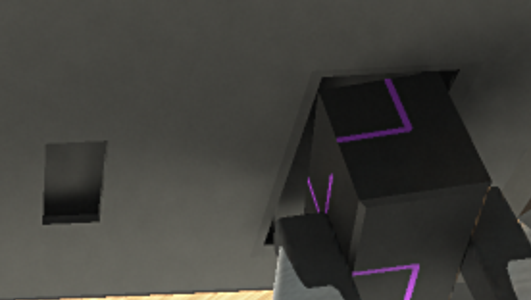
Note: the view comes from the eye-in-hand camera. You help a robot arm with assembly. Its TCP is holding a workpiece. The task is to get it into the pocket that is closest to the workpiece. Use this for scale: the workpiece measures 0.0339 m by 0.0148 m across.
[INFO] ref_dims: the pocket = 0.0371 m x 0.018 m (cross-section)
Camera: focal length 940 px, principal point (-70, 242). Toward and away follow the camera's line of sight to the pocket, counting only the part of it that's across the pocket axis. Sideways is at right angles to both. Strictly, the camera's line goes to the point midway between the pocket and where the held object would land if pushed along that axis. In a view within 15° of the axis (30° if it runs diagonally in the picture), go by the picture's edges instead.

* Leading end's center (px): (360, 161)
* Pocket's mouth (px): (352, 171)
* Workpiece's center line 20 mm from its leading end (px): (403, 273)
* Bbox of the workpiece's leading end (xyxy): [304, 72, 429, 235]
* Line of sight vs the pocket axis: 53 degrees
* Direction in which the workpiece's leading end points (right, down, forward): [-0.01, -0.79, 0.61]
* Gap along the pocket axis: 0.1 mm
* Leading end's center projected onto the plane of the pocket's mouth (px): (360, 161)
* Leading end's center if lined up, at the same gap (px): (352, 172)

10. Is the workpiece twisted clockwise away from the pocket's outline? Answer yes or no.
No

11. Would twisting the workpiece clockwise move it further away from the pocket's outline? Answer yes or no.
No

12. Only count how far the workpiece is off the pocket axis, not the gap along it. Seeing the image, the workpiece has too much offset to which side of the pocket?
The right

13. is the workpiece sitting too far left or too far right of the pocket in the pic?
too far right

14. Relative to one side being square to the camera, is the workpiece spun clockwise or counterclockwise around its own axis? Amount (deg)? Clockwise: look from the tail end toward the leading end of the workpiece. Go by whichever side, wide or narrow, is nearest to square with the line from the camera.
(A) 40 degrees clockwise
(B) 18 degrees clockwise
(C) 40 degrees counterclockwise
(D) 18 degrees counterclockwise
B

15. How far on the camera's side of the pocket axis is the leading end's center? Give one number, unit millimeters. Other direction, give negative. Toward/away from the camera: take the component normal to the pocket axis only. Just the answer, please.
+1.7

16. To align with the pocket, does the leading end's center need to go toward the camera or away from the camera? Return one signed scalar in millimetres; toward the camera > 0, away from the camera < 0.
-1.7
